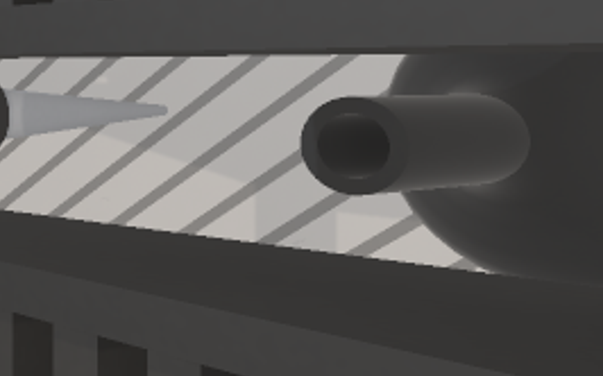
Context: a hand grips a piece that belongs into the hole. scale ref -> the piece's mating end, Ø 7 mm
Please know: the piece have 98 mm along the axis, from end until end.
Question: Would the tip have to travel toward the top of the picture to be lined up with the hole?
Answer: no

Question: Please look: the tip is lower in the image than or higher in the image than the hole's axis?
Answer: higher

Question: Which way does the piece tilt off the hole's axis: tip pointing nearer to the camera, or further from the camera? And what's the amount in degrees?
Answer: nearer, 2.0 degrees

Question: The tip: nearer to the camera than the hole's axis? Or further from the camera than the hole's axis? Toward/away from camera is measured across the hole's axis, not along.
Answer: further

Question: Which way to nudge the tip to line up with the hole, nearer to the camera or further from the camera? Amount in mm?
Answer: nearer, 7.4 mm

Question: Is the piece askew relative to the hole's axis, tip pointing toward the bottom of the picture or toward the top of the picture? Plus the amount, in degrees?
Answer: down, 0.2 degrees

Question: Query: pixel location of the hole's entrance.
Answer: (352, 146)

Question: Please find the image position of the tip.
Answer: (163, 110)

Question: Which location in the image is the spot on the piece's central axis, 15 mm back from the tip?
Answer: (86, 112)

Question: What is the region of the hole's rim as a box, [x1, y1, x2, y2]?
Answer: [317, 113, 389, 178]

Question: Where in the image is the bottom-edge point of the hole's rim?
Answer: (355, 178)

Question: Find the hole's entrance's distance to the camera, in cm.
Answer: 19.4 cm

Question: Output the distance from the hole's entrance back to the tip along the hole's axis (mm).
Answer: 31.2 mm

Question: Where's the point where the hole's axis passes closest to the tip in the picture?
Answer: (220, 153)

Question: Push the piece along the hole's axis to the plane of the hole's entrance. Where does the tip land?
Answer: (294, 106)
